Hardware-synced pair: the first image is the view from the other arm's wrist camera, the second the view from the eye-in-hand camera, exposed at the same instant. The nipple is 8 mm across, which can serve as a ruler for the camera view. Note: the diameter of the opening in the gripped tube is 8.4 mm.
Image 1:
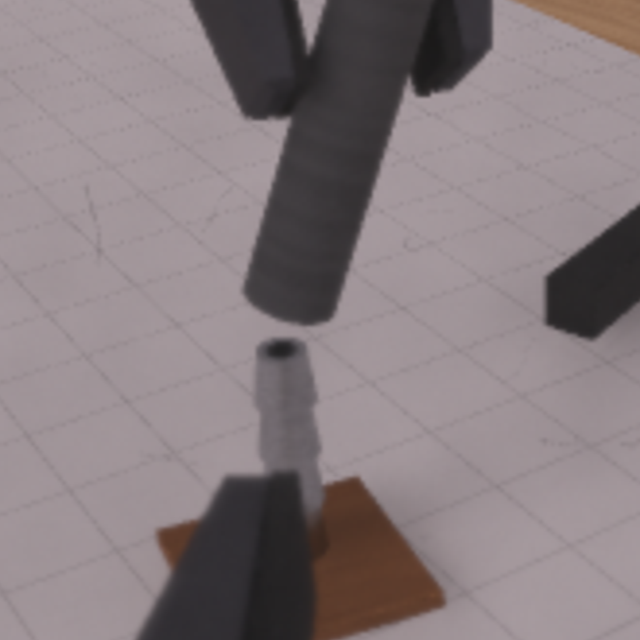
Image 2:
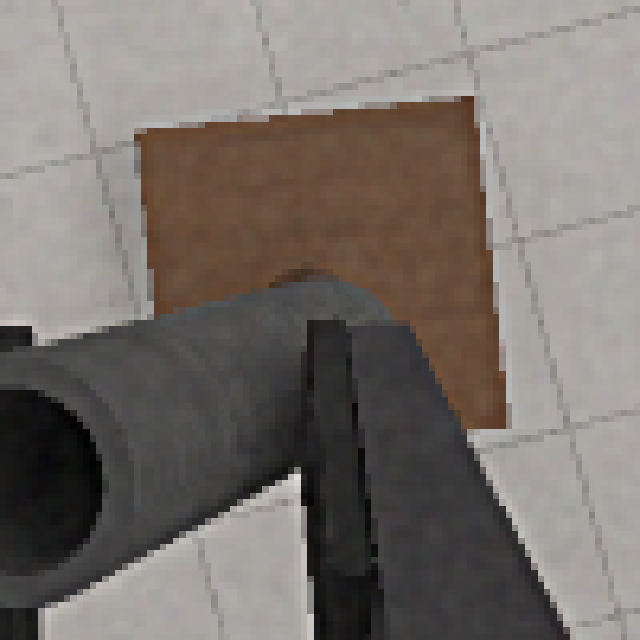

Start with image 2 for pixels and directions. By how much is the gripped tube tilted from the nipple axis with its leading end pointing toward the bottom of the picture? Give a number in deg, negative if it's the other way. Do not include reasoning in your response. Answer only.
1
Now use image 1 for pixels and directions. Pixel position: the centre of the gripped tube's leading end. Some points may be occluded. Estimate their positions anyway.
[288, 302]
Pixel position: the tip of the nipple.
[281, 349]
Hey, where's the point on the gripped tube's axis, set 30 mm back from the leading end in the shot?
[358, 66]
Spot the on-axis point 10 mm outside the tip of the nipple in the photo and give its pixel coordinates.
[275, 276]
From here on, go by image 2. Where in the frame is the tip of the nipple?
[334, 357]
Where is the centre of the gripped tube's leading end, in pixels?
[326, 360]
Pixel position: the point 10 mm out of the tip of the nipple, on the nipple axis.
[346, 376]
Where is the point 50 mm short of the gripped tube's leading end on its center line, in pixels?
[56, 465]
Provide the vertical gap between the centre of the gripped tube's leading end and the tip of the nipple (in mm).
6.6 mm
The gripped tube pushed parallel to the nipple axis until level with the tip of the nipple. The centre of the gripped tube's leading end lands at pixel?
[319, 348]
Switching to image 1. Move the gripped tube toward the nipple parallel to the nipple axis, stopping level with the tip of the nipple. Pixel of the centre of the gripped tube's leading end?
[292, 350]
